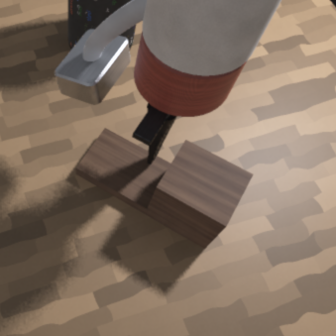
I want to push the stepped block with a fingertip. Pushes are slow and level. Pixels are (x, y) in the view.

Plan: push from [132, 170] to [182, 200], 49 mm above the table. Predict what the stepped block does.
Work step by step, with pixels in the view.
In the view, it goes mostly right.
The center of mass is at [179, 189]. Projected to the push's height, it's at [185, 177].
The push's line passes below the center of mass.
Pushing right, below the center of mass, turns it counterclockwise.
Answer: It slides, and turns counterclockwise by about 10° (seen from above).
